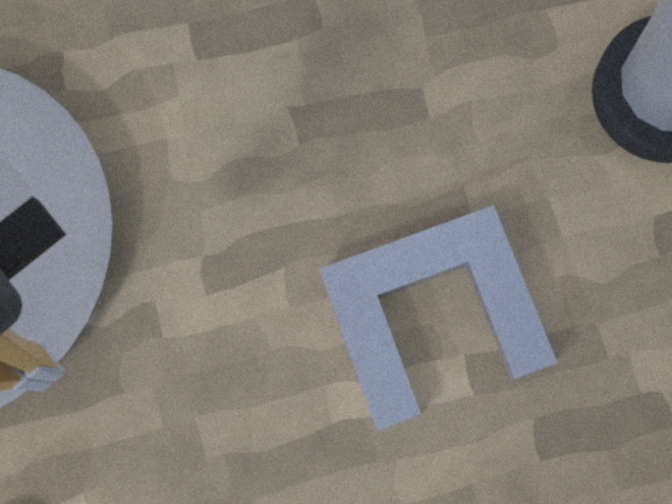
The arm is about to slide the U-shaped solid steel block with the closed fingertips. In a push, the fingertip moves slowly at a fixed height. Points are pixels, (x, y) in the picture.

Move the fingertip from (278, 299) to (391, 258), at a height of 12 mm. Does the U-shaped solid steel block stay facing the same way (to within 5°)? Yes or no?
No
